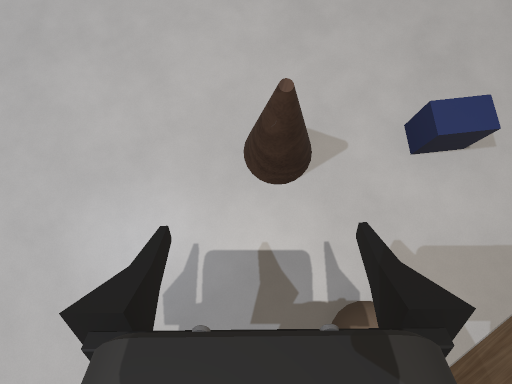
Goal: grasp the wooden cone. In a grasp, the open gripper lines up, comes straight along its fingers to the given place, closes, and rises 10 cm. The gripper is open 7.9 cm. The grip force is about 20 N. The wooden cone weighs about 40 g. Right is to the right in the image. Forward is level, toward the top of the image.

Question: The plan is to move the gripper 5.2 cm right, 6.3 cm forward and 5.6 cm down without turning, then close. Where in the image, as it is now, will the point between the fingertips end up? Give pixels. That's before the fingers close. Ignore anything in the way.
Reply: [343, 138]

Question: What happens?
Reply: A finger hits the wooden cone on the way in.
